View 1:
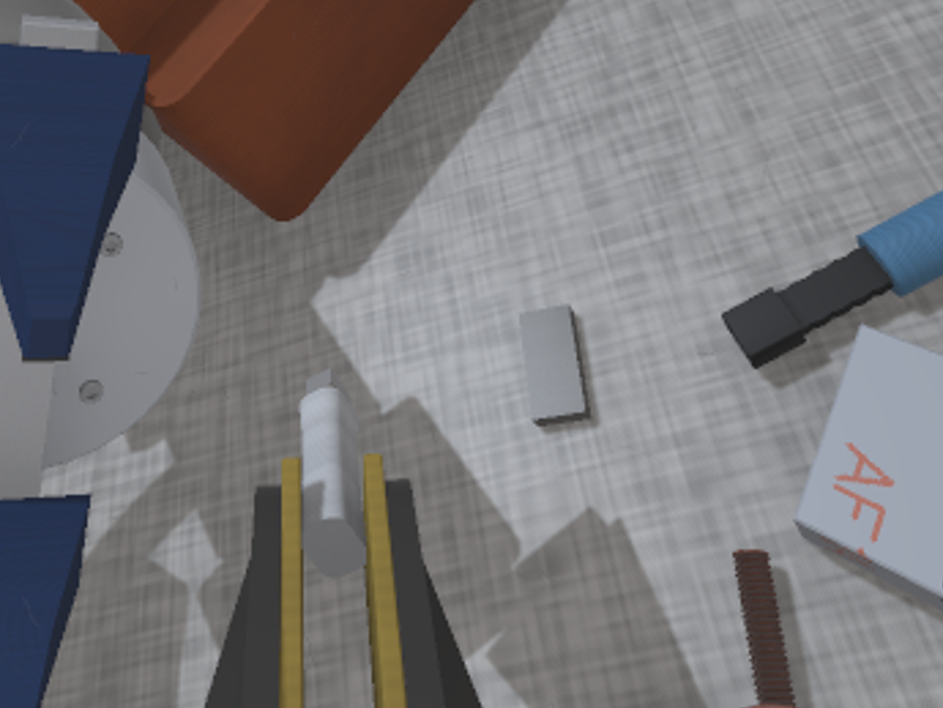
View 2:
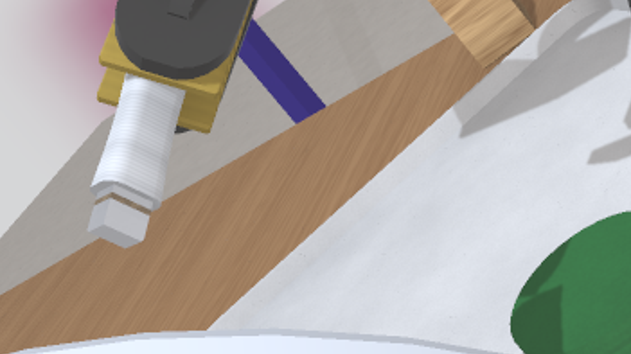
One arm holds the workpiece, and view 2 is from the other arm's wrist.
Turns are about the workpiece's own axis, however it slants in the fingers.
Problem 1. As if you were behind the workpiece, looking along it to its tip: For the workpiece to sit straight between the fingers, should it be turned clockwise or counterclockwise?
clockwise

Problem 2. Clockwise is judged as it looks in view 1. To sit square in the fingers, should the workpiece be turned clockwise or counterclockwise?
clockwise

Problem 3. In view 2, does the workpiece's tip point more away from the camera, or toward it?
toward

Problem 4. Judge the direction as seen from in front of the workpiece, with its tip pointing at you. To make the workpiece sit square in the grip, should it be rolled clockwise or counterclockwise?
counterclockwise

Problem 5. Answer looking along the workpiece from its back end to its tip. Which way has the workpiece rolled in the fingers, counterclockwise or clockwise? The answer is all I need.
counterclockwise
